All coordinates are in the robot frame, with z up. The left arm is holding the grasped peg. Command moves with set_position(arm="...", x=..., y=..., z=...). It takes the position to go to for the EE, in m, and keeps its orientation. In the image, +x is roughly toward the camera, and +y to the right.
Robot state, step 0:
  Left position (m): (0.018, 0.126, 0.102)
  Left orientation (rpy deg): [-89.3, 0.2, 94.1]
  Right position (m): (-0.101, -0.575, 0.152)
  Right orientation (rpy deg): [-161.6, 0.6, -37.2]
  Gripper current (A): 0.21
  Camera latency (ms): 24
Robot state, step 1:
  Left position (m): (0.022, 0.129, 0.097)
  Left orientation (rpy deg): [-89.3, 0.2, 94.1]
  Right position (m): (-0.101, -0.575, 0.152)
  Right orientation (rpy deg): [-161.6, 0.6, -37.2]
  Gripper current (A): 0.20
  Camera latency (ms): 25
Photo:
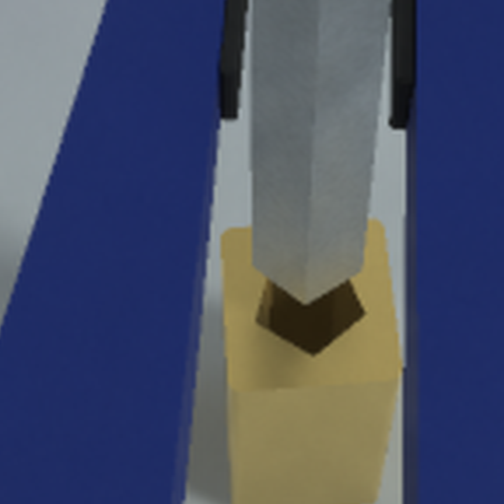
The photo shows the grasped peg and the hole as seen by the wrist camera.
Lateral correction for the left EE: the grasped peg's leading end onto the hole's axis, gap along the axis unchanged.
set_position(arm="left", x=0.024, y=0.130, z=0.097)
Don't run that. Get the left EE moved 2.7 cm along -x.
set_position(arm="left", x=-0.005, y=0.129, z=0.097)
